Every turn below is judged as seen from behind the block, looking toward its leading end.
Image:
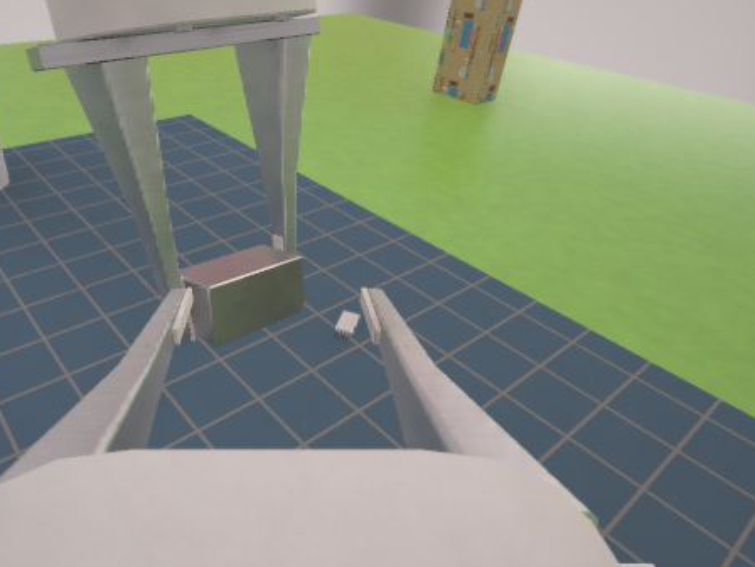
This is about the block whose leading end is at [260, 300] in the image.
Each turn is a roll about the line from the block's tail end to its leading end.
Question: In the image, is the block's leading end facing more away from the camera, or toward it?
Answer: toward
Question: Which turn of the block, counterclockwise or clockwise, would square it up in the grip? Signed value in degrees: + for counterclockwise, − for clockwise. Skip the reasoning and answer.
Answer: -4
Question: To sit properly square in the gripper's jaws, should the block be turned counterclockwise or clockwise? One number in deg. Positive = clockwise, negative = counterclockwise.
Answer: 4
